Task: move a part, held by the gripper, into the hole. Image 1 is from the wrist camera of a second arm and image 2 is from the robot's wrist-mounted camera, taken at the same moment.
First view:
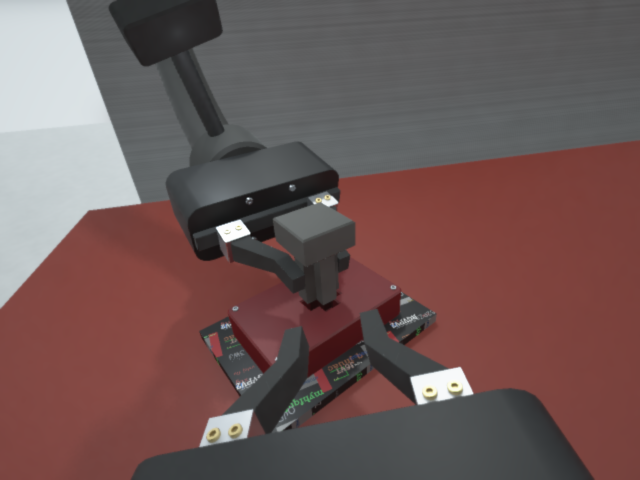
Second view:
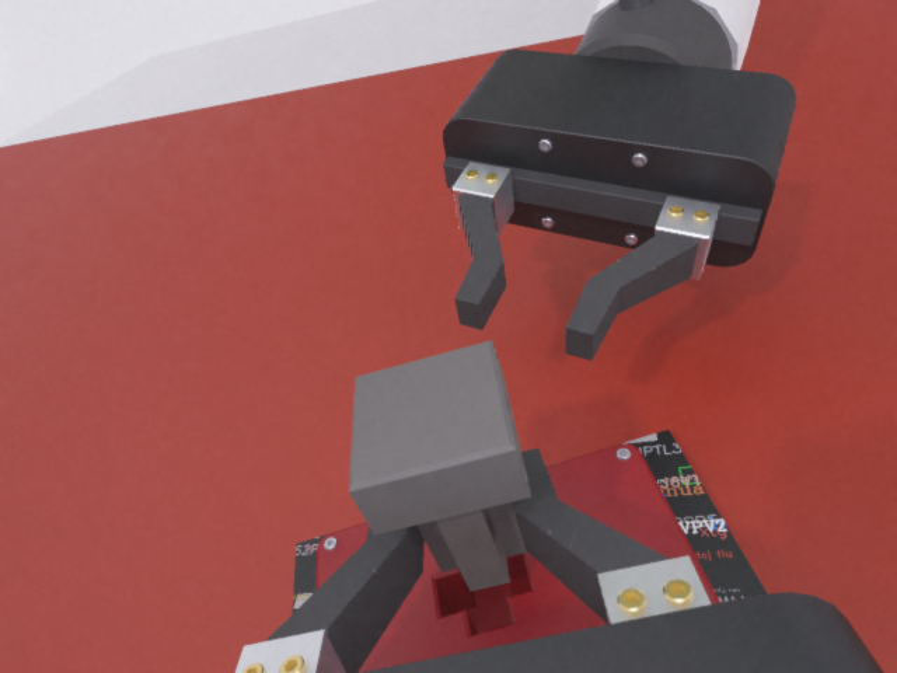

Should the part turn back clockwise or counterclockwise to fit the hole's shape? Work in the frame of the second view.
counterclockwise

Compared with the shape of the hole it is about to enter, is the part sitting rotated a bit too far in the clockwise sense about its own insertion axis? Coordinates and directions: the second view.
Yes

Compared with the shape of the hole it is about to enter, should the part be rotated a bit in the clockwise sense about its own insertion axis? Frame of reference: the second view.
No

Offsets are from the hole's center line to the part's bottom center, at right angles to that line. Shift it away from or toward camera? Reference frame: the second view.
Toward

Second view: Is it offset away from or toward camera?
Away

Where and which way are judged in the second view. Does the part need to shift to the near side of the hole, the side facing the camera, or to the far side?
near

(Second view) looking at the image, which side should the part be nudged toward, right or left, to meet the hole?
left
